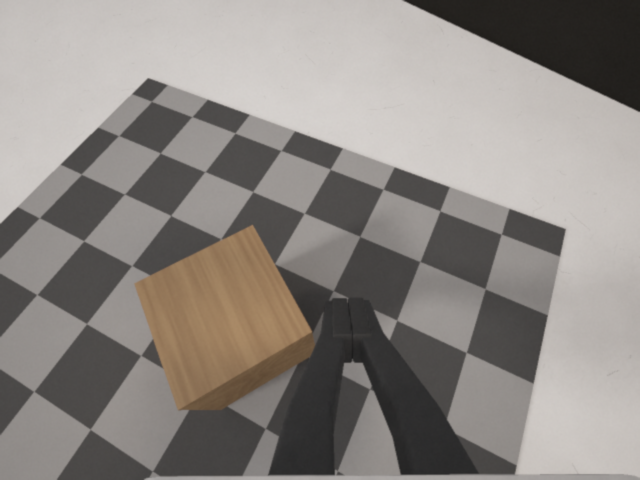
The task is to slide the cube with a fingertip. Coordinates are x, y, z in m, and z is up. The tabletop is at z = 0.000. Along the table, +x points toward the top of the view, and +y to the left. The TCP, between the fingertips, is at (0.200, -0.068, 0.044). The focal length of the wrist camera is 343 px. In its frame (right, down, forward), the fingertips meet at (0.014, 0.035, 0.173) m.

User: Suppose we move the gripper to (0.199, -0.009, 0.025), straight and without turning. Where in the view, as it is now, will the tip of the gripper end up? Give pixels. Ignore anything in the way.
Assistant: (239, 321)

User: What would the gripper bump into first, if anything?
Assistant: The cube

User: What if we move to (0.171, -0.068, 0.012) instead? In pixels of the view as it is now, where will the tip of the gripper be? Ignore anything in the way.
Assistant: (346, 378)
